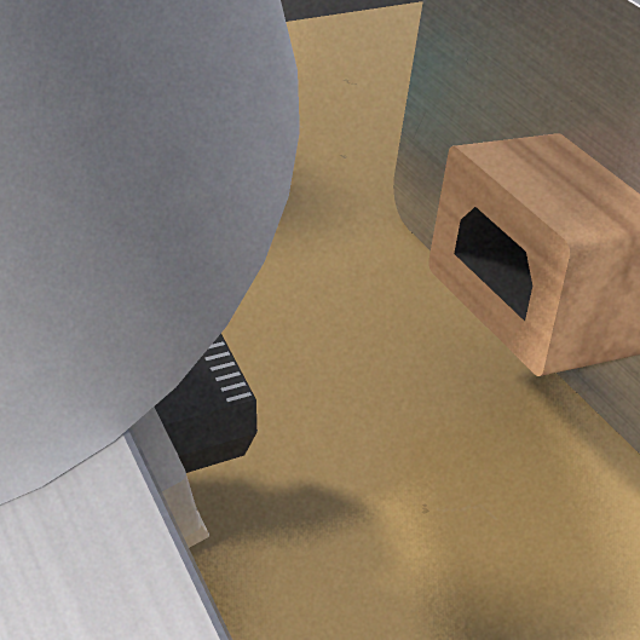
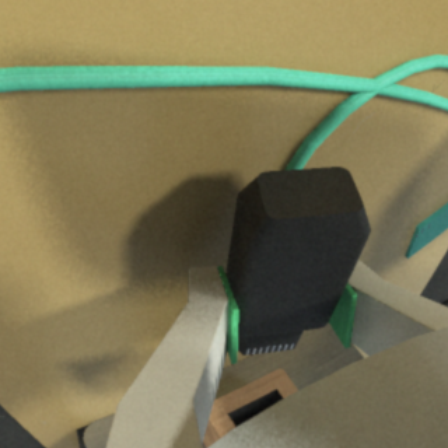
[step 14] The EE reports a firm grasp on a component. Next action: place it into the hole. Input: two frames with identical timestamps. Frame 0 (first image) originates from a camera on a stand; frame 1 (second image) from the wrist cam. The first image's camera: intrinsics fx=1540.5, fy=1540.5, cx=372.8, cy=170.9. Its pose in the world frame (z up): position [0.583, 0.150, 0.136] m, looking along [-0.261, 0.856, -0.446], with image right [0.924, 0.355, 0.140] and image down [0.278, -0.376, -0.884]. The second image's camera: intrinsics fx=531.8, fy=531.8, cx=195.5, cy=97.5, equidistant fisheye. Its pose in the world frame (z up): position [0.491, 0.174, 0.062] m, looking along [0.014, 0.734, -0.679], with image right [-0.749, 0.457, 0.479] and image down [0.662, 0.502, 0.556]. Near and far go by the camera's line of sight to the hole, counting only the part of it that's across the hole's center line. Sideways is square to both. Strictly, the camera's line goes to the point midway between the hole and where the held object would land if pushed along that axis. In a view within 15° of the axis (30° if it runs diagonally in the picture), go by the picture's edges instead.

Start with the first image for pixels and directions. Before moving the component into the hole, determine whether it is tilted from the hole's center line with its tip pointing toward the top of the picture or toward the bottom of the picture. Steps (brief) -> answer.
Tip at [225, 377]
10 mm back along its center line: [157, 395]
If it were straight, that would be at [154, 390]
The difference has a component of 5.0 px toward the bottom of the picture
At about 7.87 px/mm, that's 5.0 / 7.87 = 0.6 mm
Its back end leans asin(0.6 / 10) = 3° that way, so its tip points toward the top of the picture
Answer: Up
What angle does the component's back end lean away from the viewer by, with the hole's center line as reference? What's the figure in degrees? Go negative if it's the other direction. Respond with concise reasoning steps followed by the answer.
If it were straight, the component would be seen about 67° from end-on
It's seen about 63° from end-on
Its back end leans 67 - 63 = 4° toward the viewer, so its tip points away from the viewer
Answer: -4
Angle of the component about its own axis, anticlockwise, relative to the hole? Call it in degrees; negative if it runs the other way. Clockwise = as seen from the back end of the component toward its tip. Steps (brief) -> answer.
Across its tip, its midline runs from [195, 320] to [256, 436]
Matched to the hole, that would run from [191, 340] to [262, 416]
So it's rolled about 22° clockwise
Answer: -22
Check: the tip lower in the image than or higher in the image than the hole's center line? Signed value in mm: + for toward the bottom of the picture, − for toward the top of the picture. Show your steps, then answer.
Tip at [225, 377], hole at [494, 257]
Gap along the axis ≈ 44.7 mm
Pushed straight in, it lands at [506, 323]
Its miss has a component of 66.8 px toward the bottom of the picture
Scale that way ≈ 6.89 px/mm
Offset = 66.8 / 6.89 = 9.7 mm
Answer: 9.7
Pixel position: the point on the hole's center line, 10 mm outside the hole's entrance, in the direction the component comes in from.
[436, 267]
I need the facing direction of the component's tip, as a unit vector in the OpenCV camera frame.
[0.82, -0.16, 0.56]
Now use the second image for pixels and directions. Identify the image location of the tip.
[265, 337]
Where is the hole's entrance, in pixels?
[260, 412]
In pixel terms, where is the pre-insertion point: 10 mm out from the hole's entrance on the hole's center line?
[268, 401]
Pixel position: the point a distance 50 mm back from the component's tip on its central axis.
[303, 215]
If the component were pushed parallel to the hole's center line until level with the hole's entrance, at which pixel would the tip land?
[233, 401]
